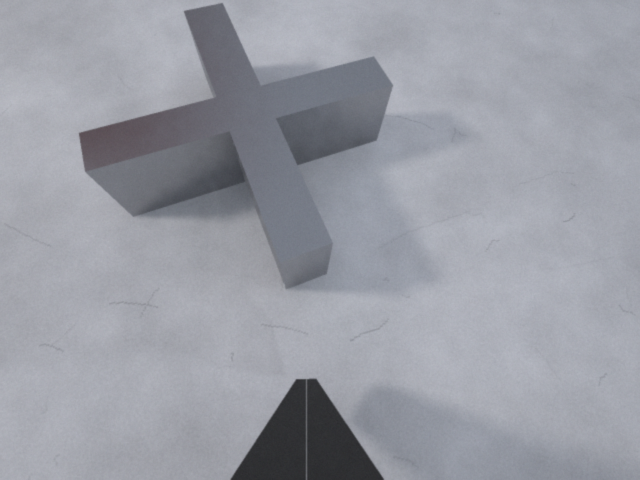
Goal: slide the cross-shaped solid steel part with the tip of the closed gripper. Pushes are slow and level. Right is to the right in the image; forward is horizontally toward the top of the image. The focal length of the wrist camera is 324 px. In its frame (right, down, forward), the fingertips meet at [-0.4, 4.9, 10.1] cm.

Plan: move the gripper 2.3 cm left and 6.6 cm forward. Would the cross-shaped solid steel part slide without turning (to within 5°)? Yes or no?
Yes
